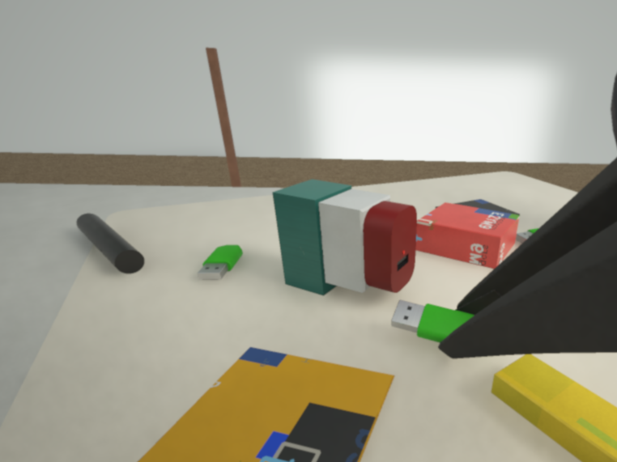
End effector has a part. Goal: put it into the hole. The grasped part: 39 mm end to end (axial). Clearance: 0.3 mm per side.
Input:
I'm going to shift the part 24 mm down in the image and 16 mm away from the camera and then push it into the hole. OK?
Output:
Not yet. That move goes the wrong way. Tilt the part's tail end 11.7° toward the camera, pivoting on its tip. Turn it 21.0° clockwise, as seen from its tail end. Move the part 24 mm up in the image and 16 mm away from the camera. Then push it straight in.
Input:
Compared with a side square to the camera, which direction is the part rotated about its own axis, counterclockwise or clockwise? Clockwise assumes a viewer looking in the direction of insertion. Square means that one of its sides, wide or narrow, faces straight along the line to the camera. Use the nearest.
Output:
clockwise
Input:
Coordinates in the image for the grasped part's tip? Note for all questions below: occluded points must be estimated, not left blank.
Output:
(395, 312)
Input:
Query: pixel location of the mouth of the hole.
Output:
(403, 262)
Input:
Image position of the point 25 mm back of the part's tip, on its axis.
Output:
(450, 327)
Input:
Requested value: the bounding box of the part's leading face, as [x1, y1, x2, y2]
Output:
[390, 299, 399, 326]
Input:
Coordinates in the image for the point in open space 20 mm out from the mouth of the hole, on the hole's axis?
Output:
(441, 271)
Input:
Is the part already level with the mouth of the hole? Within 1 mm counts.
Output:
no
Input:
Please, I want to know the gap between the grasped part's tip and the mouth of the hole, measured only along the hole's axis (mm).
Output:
9 mm
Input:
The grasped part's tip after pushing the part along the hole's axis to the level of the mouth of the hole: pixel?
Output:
(376, 307)
